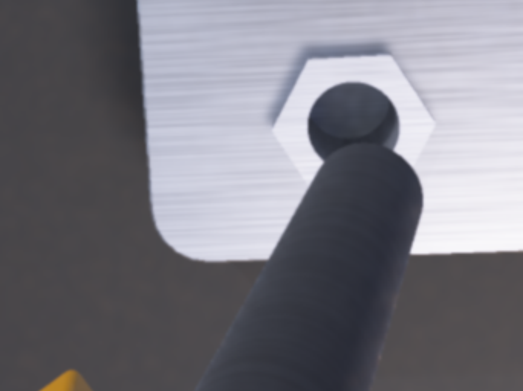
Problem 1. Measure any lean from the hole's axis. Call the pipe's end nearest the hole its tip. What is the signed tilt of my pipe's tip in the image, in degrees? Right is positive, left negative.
10°
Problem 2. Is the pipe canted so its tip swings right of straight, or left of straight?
Right
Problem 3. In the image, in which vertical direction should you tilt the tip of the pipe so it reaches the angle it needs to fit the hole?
Down
